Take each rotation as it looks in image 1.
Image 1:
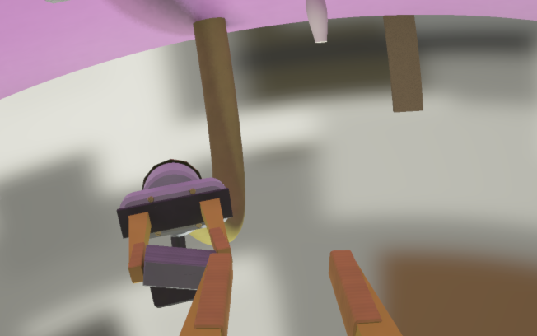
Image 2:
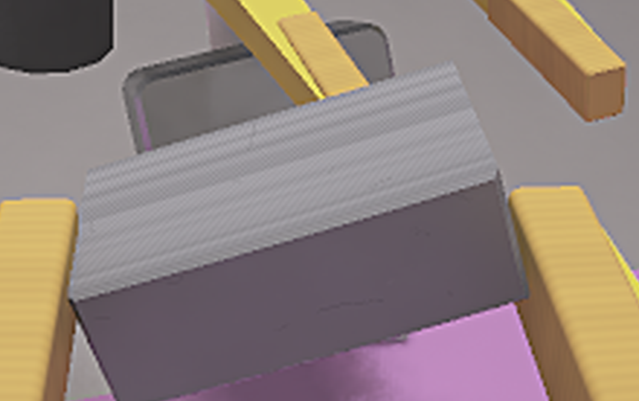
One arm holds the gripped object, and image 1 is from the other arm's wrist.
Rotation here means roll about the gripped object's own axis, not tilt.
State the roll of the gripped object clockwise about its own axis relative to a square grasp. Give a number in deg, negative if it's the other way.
17.2
